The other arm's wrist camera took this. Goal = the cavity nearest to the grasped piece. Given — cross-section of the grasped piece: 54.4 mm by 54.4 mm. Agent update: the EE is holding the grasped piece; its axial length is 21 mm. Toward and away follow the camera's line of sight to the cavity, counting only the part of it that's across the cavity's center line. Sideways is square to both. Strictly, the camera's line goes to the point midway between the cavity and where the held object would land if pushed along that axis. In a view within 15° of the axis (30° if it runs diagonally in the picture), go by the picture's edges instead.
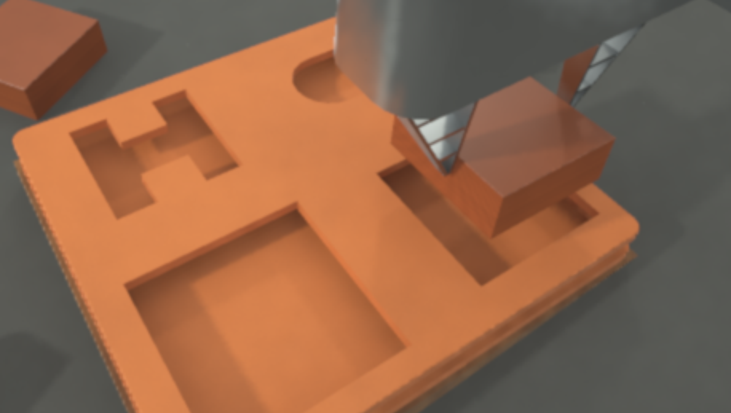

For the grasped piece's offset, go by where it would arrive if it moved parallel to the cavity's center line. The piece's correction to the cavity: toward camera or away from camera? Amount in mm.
Toward camera, 4 mm.

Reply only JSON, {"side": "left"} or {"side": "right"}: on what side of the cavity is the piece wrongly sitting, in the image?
{"side": "left"}

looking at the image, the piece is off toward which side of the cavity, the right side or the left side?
the left side

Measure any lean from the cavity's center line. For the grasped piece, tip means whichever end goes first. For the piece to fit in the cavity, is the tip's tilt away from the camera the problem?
No

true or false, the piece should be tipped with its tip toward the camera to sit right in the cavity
false
